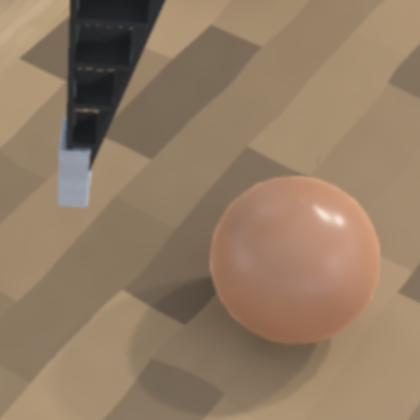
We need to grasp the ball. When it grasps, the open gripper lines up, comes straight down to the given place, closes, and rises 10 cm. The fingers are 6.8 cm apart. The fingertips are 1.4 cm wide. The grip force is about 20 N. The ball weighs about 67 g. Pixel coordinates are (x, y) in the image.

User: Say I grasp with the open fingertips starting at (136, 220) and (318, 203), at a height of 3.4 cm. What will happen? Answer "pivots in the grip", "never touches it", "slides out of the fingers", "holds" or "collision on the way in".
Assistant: collision on the way in
